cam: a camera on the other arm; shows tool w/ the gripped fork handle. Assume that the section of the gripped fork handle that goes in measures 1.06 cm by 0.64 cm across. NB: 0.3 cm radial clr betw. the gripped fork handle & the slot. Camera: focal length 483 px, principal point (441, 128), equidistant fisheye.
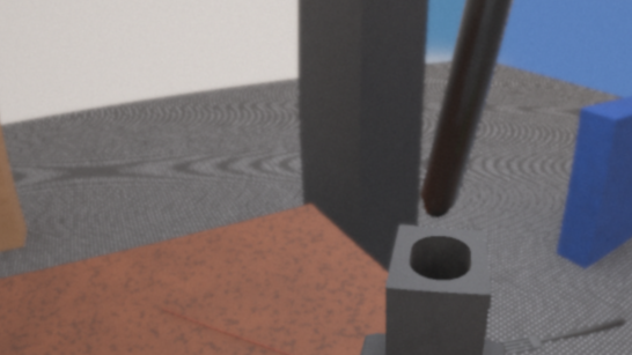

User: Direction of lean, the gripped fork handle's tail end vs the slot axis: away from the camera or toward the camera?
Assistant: Toward
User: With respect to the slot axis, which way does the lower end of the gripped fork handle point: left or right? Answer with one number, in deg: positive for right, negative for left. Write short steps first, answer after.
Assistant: Lower end at (437, 206)
30 mm back along its center line: (477, 52)
If it were straight, that would be at (447, 39)
The difference has a component of 29.7 px right
At about 6.46 px/mm, that's 29.7 / 6.46 = 4.6 mm
Its tail end leans asin(4.6 / 30) = 9° that way, so its lower end points left
Answer: -9
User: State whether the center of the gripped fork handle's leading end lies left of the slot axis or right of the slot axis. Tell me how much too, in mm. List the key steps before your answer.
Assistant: Lower end at (437, 206), slot at (440, 256)
Gap along the axis ≈ 13.8 mm
Pushed straight in, it lands at (433, 269)
Its miss has a component of 6.6 px left
Scale that way ≈ 5.08 px/mm
Offset = 6.6 / 5.08 = 1.3 mm
Answer: Left, 1.3 mm
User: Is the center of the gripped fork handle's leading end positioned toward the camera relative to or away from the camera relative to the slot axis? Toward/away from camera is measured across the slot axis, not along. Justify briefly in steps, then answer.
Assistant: Lower end at (437, 206), slot at (440, 256)
Gap along the axis ≈ 13.8 mm
Pushed straight in, it lands at (433, 269)
Its miss has a component of 13.4 px toward the camera
Scale that way ≈ 2.82 px/mm
Offset = 13.4 / 2.82 = 4.8 mm
Answer: Toward
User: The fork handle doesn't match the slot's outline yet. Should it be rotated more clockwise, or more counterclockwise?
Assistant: It should be rotated more counterclockwise.
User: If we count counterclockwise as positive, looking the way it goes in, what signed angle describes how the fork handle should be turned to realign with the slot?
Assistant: 10°
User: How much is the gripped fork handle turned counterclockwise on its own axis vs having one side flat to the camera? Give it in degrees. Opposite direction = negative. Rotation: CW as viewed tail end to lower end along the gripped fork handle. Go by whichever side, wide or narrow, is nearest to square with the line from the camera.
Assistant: -5
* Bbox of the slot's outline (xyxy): [409, 235, 471, 280]
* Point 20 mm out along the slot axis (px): (446, 165)
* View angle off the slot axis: 57 degrees
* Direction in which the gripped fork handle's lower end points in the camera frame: [-0.20, 0.85, 0.49]
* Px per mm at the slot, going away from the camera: 2.7
